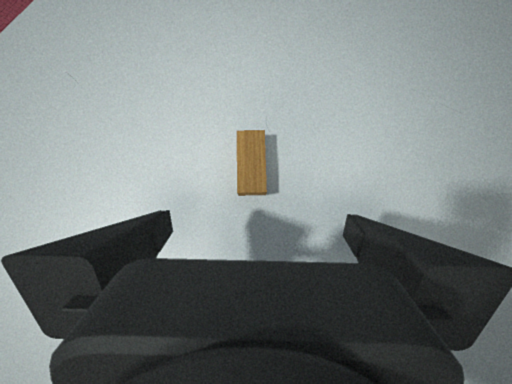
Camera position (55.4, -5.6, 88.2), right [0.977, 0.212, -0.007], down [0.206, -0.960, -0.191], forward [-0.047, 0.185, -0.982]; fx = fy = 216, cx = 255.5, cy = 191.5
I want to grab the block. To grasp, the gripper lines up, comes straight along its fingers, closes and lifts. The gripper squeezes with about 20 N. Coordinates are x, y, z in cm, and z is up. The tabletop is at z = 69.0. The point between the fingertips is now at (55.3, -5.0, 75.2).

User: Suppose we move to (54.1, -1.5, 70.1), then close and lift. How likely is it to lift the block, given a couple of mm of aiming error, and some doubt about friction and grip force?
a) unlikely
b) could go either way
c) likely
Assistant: c

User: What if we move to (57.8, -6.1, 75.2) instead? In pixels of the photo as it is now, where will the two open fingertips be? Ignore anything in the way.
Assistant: (207, 249) and (384, 253)

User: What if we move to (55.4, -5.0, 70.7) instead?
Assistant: (195, 224) and (323, 227)
